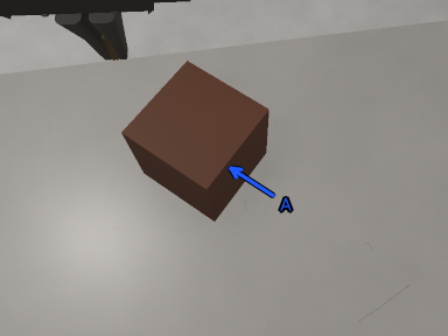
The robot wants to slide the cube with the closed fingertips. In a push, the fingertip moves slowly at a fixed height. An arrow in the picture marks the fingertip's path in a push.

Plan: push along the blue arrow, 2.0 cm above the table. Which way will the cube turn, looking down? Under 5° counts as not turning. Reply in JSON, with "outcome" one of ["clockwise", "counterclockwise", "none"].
{"outcome": "none"}
